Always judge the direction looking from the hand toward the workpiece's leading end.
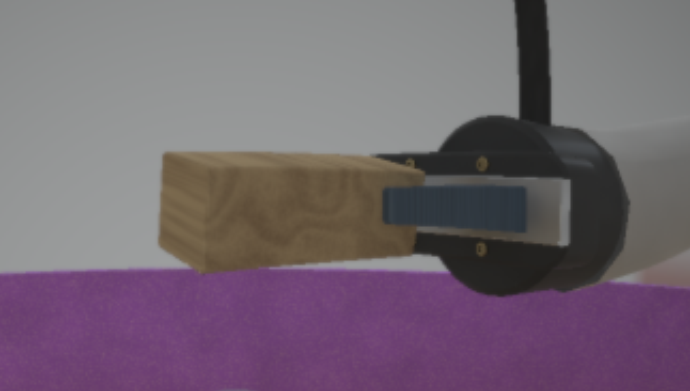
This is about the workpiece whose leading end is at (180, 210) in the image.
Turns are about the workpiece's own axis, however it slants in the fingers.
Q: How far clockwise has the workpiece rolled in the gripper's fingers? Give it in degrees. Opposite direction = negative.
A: -13
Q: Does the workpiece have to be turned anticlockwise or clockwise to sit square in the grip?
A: Clockwise
